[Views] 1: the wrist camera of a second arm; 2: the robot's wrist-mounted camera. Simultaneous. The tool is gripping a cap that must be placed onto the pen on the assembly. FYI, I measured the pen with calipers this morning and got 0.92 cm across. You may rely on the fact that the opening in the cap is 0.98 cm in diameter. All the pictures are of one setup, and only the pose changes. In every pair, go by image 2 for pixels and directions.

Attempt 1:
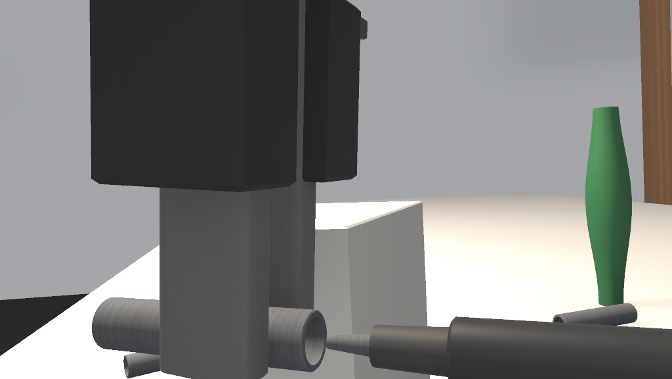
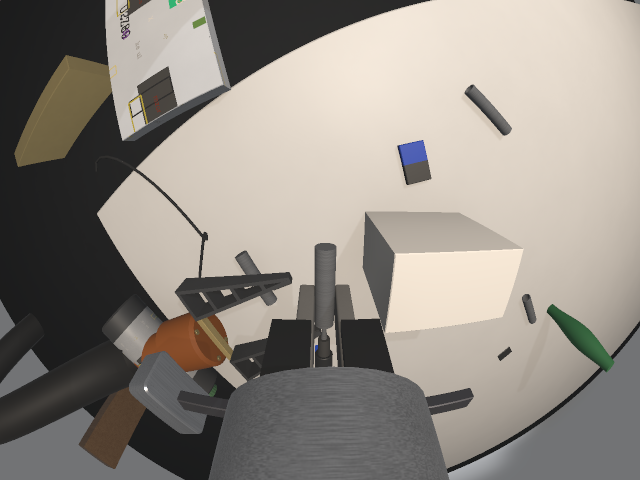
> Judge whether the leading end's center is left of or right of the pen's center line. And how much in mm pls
0 mm
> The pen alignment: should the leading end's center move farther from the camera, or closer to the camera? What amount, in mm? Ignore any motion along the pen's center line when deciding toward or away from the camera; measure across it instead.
0 mm
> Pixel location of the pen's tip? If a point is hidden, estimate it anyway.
[324, 327]
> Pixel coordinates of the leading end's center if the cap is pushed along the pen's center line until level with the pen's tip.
[324, 327]

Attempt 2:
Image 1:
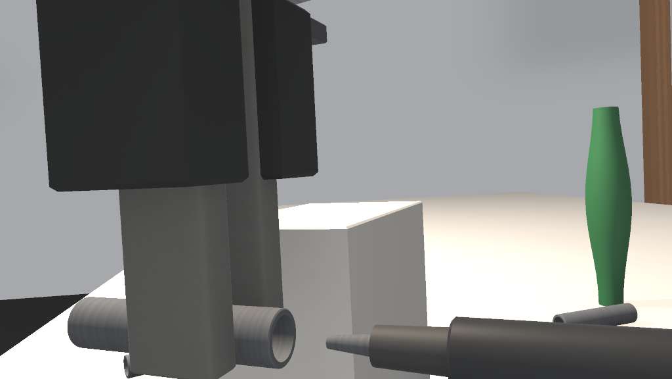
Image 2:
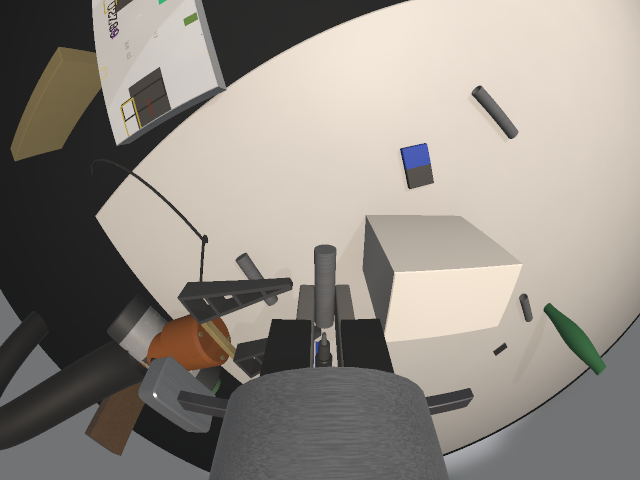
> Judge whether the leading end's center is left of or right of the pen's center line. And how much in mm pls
0 mm
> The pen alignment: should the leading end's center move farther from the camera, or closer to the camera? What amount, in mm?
0 mm
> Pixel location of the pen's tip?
[324, 333]
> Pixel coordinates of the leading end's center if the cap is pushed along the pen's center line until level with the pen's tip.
[324, 333]
